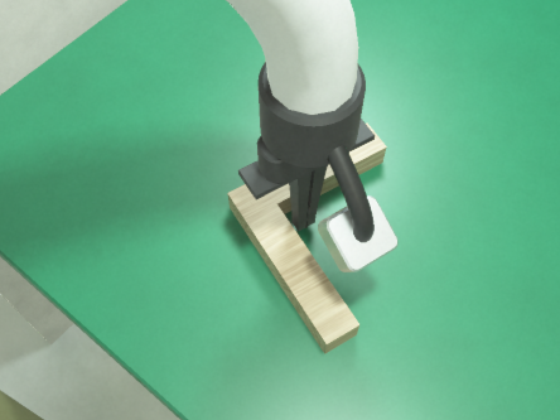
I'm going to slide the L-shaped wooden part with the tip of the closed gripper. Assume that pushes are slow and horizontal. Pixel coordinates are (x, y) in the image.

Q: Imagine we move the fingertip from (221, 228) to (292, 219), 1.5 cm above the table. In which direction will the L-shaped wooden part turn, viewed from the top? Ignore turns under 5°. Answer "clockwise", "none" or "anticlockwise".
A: none
